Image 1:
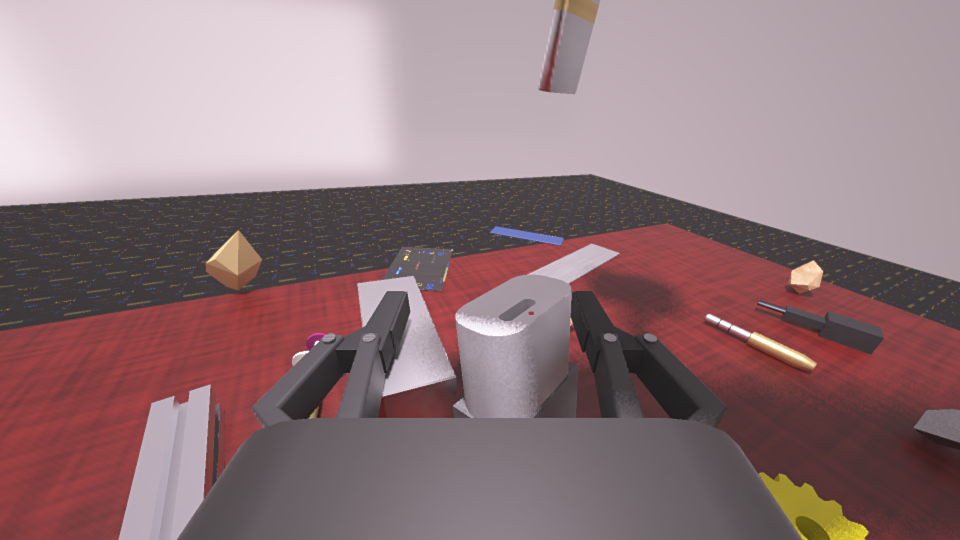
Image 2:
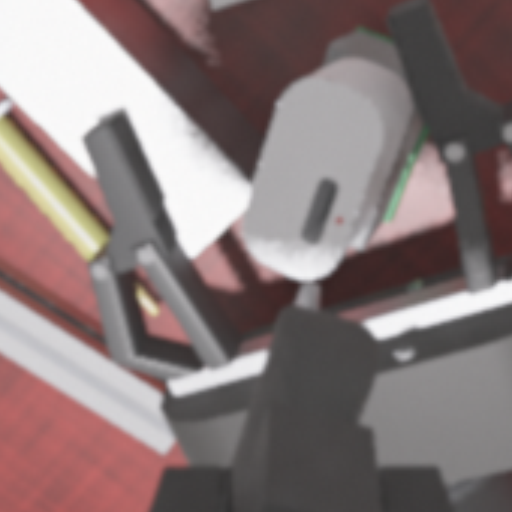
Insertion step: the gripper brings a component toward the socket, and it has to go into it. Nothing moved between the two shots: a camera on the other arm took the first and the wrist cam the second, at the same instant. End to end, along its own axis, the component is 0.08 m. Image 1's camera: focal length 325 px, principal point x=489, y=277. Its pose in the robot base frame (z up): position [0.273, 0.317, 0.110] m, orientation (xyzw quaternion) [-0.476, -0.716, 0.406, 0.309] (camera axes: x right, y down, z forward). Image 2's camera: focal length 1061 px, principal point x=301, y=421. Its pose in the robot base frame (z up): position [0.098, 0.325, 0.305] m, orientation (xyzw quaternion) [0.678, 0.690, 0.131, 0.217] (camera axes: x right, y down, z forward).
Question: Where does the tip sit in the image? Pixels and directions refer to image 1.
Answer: x=557, y=92

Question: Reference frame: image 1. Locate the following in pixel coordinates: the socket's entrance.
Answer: x=517, y=309

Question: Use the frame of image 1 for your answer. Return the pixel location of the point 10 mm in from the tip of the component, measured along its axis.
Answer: x=568, y=43

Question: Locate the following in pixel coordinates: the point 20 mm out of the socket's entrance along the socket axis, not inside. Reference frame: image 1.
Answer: x=516, y=255

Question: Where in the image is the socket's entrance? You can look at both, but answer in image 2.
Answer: x=319, y=212

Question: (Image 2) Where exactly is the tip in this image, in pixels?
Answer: x=300, y=316

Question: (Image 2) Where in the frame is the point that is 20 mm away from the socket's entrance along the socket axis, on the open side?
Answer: x=298, y=232

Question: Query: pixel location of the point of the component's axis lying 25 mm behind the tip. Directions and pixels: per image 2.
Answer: x=300, y=378

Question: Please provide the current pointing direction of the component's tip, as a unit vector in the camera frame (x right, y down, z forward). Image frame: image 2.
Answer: [0.00, -0.53, 0.85]

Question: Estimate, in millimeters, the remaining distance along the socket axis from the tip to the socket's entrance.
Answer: 65.7 mm

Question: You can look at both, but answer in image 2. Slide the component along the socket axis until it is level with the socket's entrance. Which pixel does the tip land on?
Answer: x=370, y=230

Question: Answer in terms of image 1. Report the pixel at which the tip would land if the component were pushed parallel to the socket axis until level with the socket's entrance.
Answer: x=553, y=319

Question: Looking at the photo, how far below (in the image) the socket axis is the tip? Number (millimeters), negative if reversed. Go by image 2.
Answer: +3.7

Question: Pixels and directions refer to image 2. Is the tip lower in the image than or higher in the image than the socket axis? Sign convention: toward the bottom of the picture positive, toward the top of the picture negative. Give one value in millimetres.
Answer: +3.7

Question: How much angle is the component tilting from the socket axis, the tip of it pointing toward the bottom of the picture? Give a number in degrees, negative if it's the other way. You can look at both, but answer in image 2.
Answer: -6.0

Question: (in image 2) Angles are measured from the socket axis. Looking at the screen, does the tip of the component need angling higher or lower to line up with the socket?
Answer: Lower

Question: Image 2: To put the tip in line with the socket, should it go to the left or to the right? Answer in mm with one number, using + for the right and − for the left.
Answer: -13.3

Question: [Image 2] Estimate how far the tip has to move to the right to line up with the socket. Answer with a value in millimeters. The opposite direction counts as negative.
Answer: -13.3

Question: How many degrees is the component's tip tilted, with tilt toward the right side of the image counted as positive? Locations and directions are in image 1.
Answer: -13.4°
